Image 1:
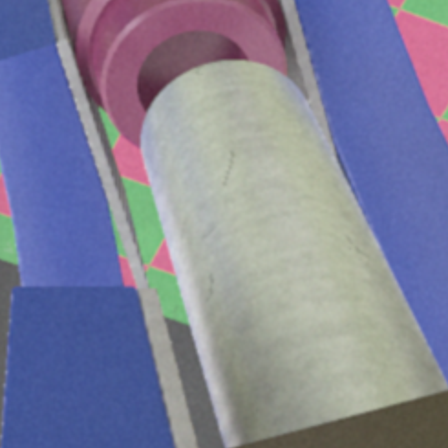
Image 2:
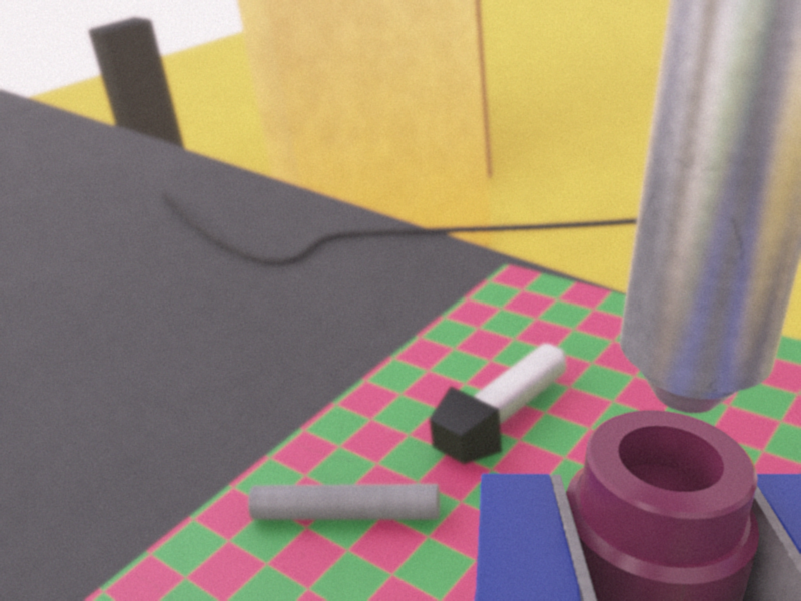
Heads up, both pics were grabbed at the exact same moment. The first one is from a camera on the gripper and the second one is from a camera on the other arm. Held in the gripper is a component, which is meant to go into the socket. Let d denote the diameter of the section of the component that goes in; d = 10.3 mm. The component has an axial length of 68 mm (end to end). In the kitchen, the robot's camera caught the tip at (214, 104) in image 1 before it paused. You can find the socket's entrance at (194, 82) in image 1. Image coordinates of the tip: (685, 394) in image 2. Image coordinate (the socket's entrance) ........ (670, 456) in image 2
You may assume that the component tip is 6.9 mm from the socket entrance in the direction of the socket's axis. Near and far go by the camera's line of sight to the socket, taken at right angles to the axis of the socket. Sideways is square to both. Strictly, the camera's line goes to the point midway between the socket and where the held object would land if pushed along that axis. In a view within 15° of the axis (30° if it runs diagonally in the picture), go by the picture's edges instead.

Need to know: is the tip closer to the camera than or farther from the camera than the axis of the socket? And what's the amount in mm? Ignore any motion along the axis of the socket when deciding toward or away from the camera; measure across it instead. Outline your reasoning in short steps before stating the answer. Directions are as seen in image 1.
Image 1: tip at (214, 104), socket at (194, 82)
Image 2: tip at (685, 394), socket at (670, 456)
Let g be the gap along the axis, d the offset away from image 1's camera, and s the offset to the right in image 1
s ≈ 0.9 mm
In image 1 it looks 2.4 mm out along the axis: 0.5 g + 0.86 d - 0.01 s = 2.4
In image 2 it looks 6.4 mm out along the axis: 0.79 g - 0.55 d + 0.26 s = 6.4
Solving: g = 6.9 mm, d = -1.2 mm
Answer: 1.2 mm closer
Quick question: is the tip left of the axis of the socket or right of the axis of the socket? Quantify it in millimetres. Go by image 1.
0.9 mm right
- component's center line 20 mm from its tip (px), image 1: (265, 236)
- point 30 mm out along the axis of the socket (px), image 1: (267, 277)
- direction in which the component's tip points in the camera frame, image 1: [-0.01, -0.41, 0.91]
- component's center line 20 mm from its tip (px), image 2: (722, 209)
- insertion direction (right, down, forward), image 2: [0.00, 0.87, 0.49]
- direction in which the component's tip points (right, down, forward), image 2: [0.00, 0.87, 0.49]
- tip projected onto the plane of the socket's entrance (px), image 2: (674, 448)
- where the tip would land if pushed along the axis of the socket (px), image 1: (199, 67)
